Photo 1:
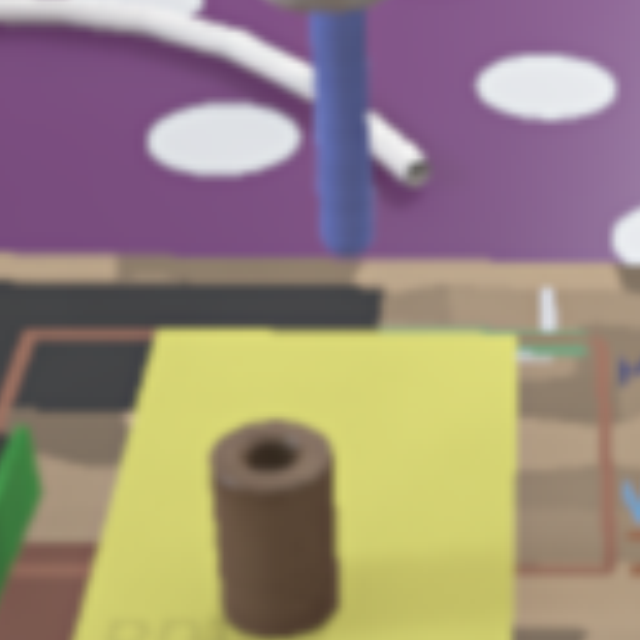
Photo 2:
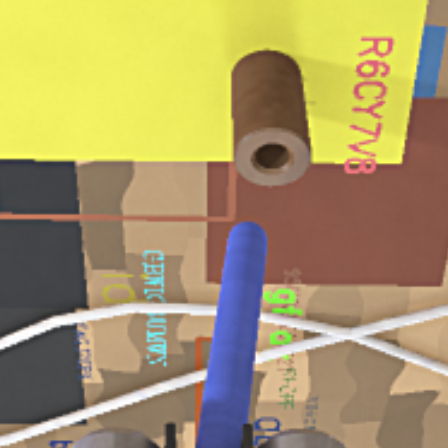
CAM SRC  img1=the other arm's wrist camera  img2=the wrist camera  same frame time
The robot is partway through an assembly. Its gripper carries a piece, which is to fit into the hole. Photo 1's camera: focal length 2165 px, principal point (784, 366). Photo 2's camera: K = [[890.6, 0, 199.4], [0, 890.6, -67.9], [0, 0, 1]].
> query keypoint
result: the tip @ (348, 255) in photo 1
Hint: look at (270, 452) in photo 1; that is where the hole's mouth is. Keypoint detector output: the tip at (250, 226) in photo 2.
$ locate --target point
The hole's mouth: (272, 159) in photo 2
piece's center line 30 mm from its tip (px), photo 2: (223, 423)
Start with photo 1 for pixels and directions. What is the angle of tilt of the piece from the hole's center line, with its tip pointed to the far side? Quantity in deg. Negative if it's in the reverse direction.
-8
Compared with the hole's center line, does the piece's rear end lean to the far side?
yes
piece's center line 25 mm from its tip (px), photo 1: (338, 36)
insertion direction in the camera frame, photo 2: [0.01, -0.51, 0.86]
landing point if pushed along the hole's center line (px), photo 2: (245, 119)
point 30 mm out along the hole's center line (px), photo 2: (284, 306)
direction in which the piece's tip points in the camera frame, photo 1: [-0.04, 0.90, 0.43]
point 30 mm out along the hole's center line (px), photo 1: (255, 223)
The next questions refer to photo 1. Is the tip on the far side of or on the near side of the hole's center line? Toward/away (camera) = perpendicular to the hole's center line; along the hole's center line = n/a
far side
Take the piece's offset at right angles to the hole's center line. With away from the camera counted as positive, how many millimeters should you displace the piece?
-4.0 mm
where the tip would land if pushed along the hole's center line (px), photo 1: (356, 426)
